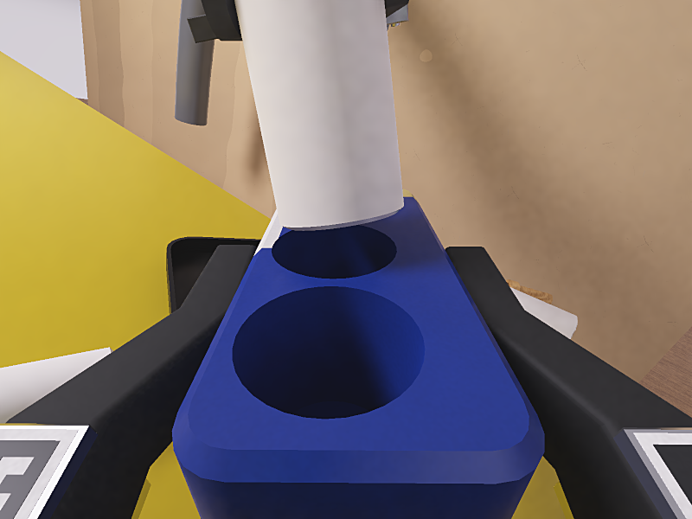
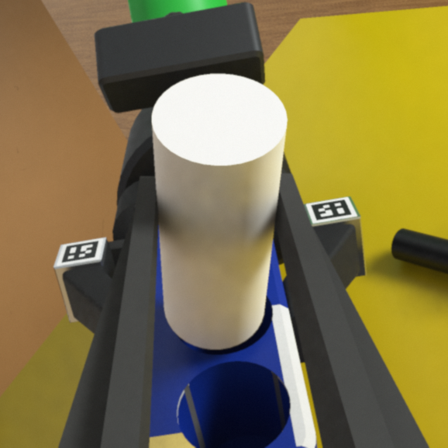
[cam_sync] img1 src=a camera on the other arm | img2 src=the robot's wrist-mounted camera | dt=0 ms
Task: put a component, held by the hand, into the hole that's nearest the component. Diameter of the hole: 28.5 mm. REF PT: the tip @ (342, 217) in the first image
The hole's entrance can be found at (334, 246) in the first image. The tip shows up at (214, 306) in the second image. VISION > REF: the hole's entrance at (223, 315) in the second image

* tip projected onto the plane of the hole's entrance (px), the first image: (342, 242)
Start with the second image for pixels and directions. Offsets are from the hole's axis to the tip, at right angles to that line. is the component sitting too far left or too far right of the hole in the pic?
too far left
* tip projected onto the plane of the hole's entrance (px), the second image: (217, 321)
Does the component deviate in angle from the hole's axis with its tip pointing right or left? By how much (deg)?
left, 8°
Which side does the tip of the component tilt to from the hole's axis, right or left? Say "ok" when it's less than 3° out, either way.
left
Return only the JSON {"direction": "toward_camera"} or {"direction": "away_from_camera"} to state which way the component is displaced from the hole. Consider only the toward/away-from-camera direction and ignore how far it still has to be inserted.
{"direction": "toward_camera"}
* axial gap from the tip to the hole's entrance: 6.2 mm
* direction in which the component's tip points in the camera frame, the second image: [0.01, 0.69, 0.72]
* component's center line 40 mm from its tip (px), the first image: (311, 11)
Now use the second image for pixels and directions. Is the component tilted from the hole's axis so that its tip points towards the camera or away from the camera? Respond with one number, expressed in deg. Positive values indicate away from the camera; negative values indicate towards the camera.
+14
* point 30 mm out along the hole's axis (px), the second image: (205, 235)
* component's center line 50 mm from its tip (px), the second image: (217, 185)
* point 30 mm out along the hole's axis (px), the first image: (333, 101)
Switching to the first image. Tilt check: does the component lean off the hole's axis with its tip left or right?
right
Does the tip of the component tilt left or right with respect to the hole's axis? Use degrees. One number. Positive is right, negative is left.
+9
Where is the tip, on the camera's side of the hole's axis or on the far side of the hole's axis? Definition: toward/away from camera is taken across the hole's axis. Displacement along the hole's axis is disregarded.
far side
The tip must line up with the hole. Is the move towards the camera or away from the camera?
towards
